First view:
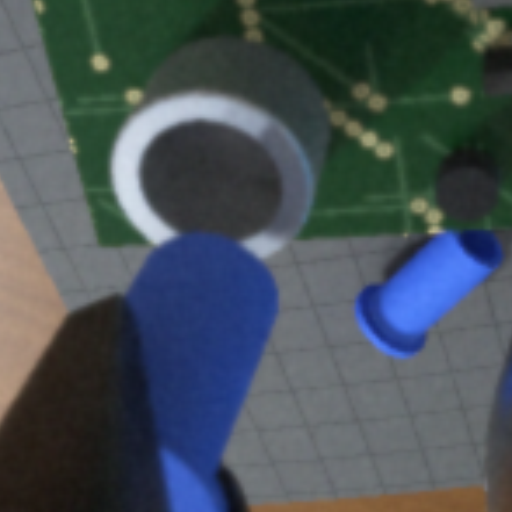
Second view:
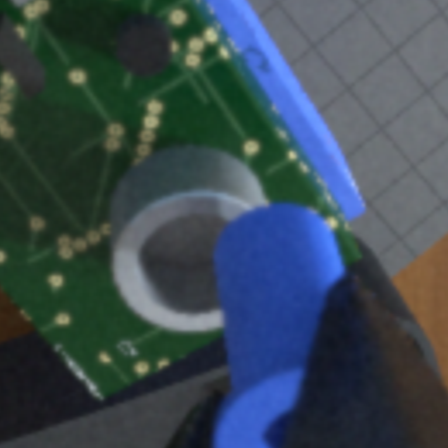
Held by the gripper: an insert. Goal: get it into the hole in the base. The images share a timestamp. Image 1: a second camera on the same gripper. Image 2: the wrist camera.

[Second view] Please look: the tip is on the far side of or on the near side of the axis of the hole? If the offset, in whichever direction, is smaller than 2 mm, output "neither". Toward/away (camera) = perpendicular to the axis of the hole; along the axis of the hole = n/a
near side
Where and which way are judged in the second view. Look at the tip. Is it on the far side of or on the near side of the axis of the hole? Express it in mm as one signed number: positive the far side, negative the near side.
-2.6
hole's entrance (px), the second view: (196, 265)
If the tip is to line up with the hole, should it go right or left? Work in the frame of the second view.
left
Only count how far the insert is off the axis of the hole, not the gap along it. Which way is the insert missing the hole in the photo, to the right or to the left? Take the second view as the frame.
It's missing it to the right.
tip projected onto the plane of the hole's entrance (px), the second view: (268, 231)
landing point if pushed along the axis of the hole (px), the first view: (220, 263)
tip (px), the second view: (275, 254)
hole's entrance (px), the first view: (209, 183)
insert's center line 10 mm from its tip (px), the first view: (182, 348)
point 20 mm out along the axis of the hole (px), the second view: (213, 357)
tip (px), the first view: (208, 293)
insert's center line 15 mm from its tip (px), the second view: (290, 328)
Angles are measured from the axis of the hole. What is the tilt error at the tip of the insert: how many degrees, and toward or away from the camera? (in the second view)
2.6° toward the camera
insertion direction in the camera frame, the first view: [0.27, -0.38, 0.88]
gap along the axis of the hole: 5.5 mm
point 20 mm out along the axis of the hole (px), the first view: (161, 298)
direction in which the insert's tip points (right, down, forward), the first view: [0.31, -0.34, 0.89]
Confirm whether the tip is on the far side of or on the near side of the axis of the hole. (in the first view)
far side
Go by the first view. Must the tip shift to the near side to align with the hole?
yes
